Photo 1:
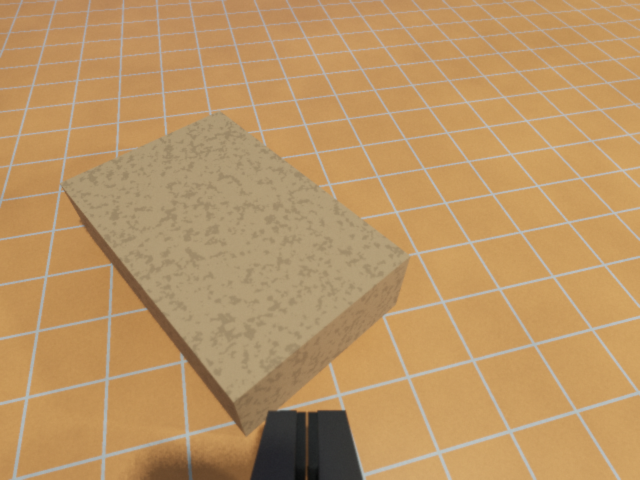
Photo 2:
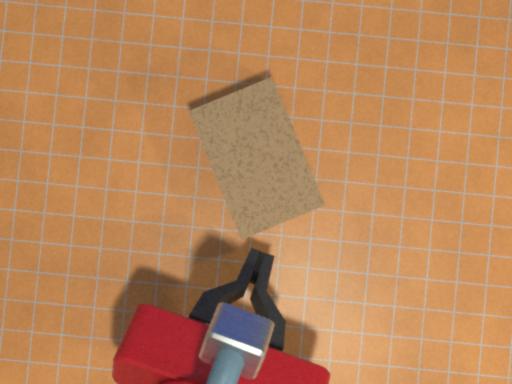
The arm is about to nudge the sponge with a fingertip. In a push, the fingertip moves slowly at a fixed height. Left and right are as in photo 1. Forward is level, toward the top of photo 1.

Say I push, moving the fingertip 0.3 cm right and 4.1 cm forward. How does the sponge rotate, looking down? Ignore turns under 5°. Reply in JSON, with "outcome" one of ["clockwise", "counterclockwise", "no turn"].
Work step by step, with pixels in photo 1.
The push goes from (306, 445) to (321, 284).
In photo 1, it goes mostly up.
The center of mass is at (230, 245). Projected to the push's height, it's at (227, 228).
The push's line passes right of the center of mass.
Pushing up, right of the center of mass, turns it counterclockwise.
Answer: {"outcome": "counterclockwise"}

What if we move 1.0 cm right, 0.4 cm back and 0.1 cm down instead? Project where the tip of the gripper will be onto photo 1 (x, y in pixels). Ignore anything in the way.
(353, 467)
